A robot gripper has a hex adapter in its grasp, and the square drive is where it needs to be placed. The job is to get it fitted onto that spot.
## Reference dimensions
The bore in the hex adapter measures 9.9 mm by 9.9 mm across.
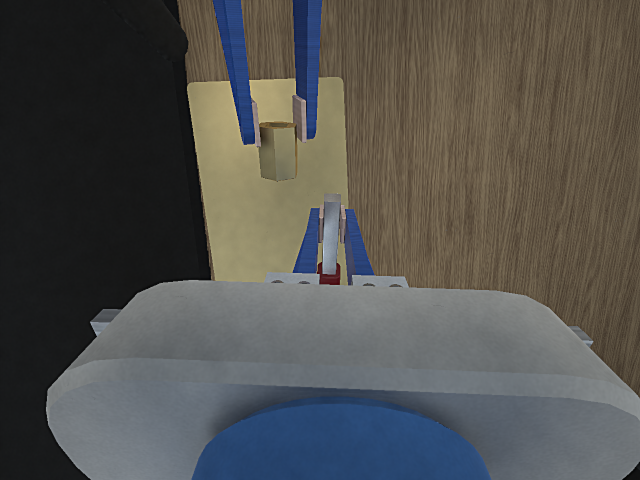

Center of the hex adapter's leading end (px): (279, 174)
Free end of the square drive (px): (332, 197)
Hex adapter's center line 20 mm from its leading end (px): (277, 134)
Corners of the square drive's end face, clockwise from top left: (324, 193), (340, 193), (341, 202), (323, 201)
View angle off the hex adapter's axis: 71 degrees
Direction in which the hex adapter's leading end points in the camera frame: [-0.02, 0.85, 0.53]
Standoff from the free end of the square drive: 15.3 mm
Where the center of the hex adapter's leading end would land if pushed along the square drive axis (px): (281, 200)
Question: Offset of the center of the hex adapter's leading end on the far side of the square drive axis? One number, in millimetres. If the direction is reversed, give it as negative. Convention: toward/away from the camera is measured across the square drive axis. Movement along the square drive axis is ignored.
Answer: -3.1
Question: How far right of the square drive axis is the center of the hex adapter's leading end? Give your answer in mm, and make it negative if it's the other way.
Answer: -28.2
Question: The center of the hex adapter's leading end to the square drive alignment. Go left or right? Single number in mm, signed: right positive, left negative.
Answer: 28.2
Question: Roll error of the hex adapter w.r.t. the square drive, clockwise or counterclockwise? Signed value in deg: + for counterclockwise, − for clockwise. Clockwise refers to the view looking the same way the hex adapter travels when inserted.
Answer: 0
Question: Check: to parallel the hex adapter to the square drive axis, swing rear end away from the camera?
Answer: No
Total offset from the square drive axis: 28.4 mm
